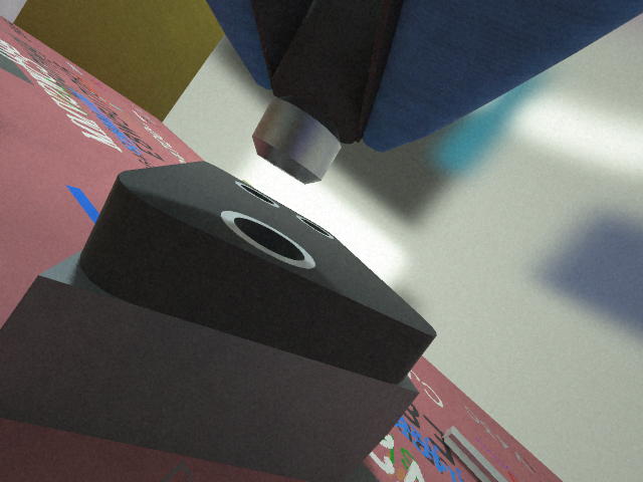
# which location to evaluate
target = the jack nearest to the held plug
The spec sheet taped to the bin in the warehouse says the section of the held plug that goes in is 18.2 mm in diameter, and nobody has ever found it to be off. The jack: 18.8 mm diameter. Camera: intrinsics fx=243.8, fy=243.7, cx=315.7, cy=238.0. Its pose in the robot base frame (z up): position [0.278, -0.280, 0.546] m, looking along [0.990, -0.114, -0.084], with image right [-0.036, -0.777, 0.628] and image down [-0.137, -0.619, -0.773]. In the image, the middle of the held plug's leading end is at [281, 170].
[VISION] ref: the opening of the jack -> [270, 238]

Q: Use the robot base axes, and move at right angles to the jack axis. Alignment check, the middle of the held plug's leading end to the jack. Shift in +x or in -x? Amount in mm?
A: 1.4 mm -x
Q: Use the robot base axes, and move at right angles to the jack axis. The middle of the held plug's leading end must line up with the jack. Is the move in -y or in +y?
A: -y
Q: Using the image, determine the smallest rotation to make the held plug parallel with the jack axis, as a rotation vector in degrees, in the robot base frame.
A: [0, 0, 0]
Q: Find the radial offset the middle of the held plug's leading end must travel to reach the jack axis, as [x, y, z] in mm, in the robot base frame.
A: [-1.4, -5.9, 0.7]
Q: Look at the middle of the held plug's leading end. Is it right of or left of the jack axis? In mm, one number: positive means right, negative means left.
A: -5.8
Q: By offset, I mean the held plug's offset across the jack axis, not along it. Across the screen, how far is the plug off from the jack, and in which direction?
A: 5.8 mm to the left
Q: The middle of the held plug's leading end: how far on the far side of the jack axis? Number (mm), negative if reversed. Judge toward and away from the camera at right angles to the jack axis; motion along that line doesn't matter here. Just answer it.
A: 2.0
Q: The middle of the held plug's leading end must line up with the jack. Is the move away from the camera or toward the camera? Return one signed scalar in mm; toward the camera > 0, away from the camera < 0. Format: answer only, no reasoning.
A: 2.0
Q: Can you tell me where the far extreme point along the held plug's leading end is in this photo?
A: [282, 171]
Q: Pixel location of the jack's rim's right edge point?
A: [304, 257]
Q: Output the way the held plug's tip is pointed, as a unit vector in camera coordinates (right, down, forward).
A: [-0.52, 0.84, 0.14]
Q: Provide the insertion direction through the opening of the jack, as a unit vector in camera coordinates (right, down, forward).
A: [-0.52, 0.84, 0.14]
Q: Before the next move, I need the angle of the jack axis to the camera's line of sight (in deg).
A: 76.7
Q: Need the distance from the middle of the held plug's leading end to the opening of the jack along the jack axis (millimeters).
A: 15.0
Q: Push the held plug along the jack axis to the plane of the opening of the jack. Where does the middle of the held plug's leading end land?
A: [250, 224]
